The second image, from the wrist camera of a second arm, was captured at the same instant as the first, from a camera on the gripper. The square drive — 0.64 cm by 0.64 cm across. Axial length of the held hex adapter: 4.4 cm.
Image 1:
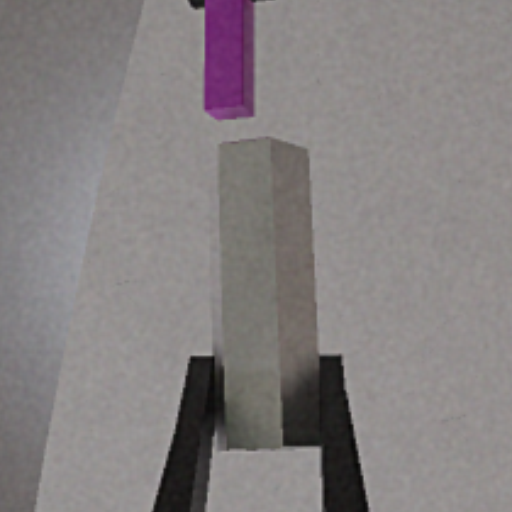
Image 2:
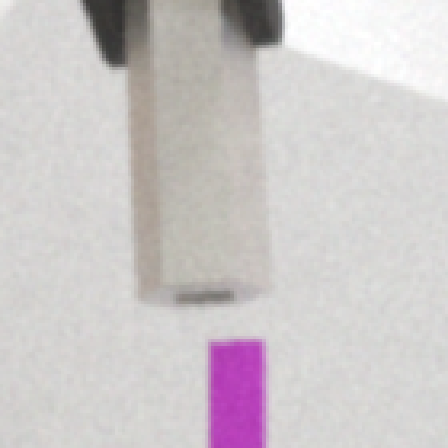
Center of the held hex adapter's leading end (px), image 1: (257, 154)
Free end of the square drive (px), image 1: (229, 113)
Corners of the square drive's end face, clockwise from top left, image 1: (202, 110), (243, 106), (256, 117), (217, 120)
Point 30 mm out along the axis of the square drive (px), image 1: (230, 311)
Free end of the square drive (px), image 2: (237, 347)
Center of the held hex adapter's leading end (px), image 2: (204, 297)
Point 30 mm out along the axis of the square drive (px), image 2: (238, 104)
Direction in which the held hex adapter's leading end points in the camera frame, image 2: [0.07, 0.99, -0.08]
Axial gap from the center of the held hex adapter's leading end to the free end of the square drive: 6.3 mm
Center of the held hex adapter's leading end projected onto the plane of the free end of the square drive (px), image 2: (204, 351)
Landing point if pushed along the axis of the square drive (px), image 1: (257, 114)
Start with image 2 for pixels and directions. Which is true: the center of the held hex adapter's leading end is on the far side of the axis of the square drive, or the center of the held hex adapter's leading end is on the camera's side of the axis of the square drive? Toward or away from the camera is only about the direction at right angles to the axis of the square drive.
Far side
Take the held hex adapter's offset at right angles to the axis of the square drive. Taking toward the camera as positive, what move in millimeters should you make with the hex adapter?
1.8 mm
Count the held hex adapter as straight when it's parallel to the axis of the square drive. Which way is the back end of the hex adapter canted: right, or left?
It's canted left.
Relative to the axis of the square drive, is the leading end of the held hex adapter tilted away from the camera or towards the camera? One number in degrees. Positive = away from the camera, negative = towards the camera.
6
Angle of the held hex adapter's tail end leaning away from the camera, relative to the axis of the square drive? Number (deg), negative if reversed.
-6
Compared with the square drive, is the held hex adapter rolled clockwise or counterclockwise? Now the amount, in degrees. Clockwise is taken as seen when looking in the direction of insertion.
Clockwise, 1°
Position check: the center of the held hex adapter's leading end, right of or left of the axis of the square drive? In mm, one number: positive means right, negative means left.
-3.7
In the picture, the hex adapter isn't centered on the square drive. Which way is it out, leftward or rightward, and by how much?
Leftward, 3.7 mm
